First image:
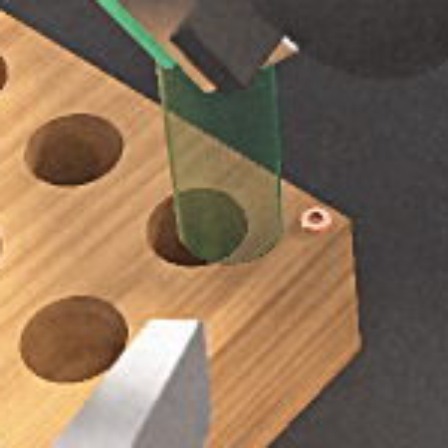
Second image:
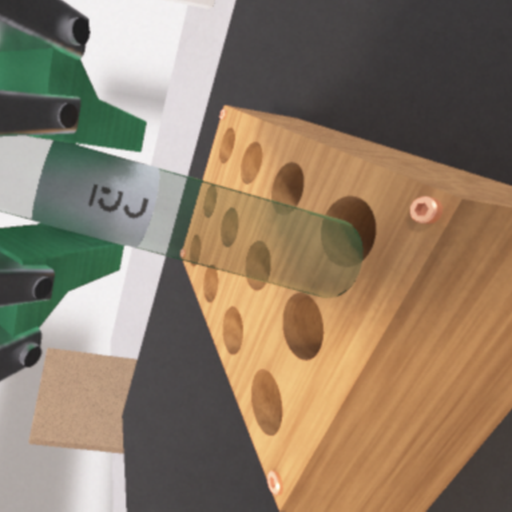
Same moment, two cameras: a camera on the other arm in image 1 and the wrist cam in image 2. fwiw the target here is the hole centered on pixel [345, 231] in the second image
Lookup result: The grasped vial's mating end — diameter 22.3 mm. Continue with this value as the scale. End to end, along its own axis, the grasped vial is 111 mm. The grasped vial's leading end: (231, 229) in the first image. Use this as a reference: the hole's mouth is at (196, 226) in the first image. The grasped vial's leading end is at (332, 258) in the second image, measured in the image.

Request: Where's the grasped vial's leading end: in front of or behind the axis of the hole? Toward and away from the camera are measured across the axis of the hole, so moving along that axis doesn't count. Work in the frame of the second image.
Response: in front
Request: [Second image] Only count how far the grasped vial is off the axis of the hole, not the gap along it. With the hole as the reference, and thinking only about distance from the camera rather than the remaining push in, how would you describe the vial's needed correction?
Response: Further from the camera
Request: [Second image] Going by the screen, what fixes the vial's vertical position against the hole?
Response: Bring it higher
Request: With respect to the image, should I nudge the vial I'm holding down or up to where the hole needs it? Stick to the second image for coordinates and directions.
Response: up
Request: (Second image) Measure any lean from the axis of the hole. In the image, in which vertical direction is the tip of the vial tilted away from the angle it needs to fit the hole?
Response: Down
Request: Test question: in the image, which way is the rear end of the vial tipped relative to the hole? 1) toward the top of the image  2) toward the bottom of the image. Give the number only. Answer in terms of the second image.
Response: 1
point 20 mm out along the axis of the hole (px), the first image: (184, 167)
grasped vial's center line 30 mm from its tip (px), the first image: (221, 122)
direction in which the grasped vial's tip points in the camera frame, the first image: [-0.04, 0.66, 0.75]
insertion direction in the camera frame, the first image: [-0.01, 0.58, 0.82]
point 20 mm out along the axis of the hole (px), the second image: (286, 221)
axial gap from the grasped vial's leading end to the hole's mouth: 13.0 mm
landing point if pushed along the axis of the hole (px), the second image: (375, 265)
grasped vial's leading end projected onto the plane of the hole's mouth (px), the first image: (237, 266)
